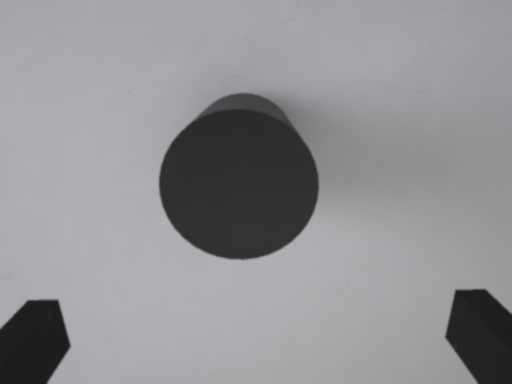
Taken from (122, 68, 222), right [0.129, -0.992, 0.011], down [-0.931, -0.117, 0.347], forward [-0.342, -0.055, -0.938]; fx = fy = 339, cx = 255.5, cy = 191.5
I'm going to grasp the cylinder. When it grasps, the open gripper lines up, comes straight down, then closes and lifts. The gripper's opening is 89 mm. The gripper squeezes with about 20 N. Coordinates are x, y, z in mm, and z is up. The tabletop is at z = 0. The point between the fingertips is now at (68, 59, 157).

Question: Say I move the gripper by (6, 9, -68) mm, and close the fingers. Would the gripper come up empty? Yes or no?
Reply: Yes

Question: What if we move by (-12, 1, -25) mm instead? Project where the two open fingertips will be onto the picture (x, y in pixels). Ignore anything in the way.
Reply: (107, 294) and (387, 288)

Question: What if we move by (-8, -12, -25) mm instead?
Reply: (148, 286) and (430, 280)
